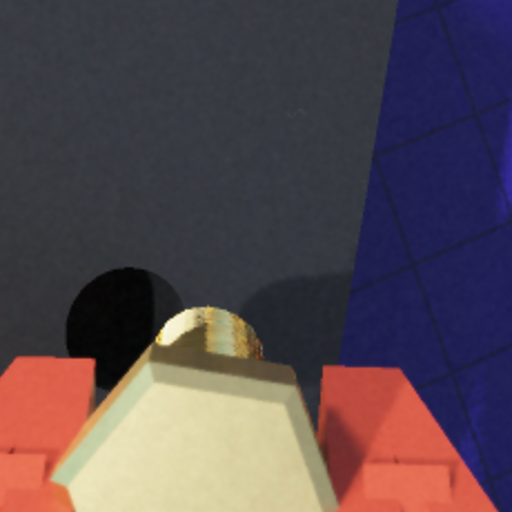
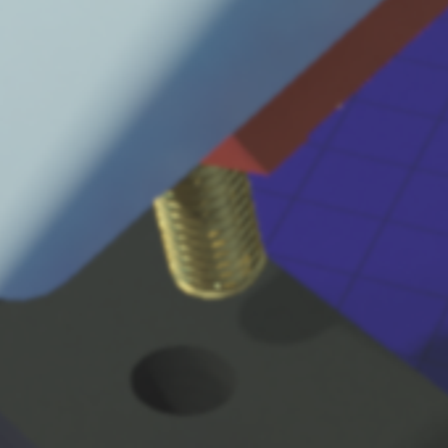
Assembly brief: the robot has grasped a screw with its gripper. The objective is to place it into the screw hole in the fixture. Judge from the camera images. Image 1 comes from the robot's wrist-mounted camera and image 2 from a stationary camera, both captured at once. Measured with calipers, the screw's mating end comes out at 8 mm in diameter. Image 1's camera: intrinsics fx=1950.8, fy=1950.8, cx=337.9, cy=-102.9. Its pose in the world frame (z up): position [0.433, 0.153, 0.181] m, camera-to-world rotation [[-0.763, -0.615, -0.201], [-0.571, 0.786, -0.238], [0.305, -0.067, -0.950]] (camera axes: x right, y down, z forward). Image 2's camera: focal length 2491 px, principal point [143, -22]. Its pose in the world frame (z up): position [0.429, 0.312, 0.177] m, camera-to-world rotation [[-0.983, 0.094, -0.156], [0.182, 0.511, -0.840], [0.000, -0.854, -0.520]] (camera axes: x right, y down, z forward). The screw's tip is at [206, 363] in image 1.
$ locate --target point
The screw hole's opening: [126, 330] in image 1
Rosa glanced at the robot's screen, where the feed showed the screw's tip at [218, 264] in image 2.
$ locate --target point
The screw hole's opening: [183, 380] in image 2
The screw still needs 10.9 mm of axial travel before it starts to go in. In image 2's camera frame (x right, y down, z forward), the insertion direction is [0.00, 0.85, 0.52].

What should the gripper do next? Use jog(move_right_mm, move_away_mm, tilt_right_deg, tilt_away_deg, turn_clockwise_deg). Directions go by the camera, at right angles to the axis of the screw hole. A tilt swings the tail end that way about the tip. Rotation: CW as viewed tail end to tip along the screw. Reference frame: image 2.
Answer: jog(-2.8, -2.0, 9, 11, 0)

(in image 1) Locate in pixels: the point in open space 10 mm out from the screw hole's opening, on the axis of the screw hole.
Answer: [156, 351]

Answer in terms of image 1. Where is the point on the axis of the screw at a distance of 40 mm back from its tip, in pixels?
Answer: [199, 501]

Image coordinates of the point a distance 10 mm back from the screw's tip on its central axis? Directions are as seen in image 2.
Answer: [200, 182]

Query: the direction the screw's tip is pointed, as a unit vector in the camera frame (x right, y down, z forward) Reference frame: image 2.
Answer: [0.17, 0.73, 0.66]

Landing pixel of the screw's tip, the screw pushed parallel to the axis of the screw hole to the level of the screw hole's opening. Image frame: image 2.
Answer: [216, 365]

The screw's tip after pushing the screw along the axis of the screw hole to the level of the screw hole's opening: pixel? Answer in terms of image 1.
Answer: [171, 339]
